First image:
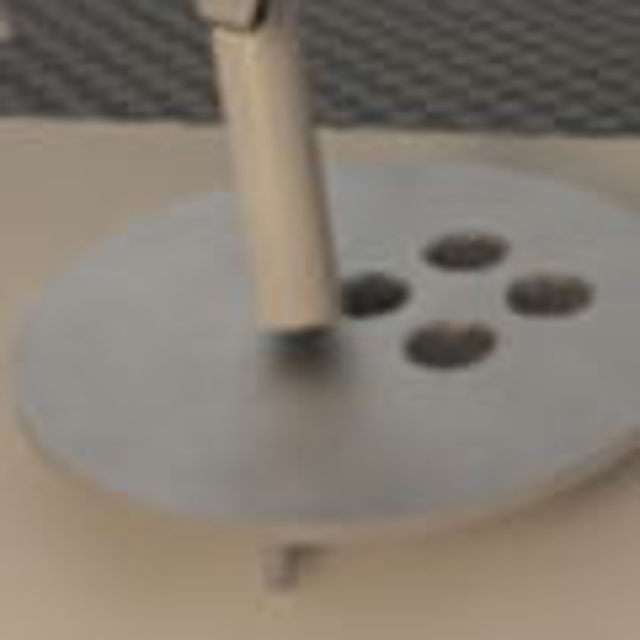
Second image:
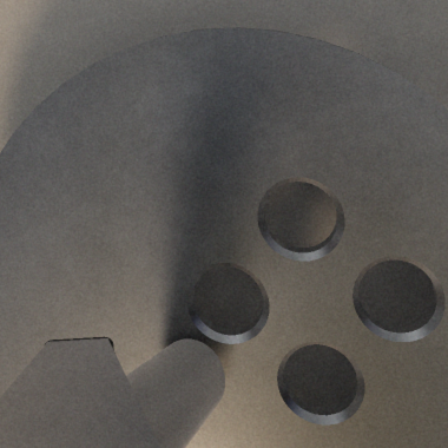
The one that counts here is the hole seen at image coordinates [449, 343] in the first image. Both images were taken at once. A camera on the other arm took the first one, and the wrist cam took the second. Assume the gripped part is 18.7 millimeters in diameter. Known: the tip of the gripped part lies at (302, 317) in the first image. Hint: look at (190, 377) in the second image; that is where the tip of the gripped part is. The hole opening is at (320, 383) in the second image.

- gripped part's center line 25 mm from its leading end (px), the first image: (285, 208)
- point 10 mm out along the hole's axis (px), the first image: (446, 305)
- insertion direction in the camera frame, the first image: [0.00, 0.85, 0.52]
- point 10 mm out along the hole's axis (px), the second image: (323, 406)
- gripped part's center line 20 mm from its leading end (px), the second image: (169, 397)
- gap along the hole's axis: 4.4 mm
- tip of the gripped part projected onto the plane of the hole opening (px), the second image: (192, 368)
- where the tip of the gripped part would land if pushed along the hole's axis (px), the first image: (304, 334)
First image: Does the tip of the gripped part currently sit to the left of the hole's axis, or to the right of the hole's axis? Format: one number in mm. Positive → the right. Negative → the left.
-31.8
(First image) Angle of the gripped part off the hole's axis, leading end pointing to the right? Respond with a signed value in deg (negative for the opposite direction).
2.1
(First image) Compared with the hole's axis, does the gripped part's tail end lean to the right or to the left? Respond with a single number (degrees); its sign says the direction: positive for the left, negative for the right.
2.1
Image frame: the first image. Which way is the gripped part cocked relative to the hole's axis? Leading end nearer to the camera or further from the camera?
nearer
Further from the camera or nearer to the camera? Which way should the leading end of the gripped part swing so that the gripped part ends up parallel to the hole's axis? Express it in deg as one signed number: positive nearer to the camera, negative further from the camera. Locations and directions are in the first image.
-18.1
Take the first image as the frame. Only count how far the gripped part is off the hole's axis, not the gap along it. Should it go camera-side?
Yes.
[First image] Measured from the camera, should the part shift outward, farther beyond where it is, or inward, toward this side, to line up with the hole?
Inward
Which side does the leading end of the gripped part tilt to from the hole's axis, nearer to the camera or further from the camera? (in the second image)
further
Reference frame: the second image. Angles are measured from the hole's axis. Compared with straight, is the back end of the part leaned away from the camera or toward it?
Toward the camera
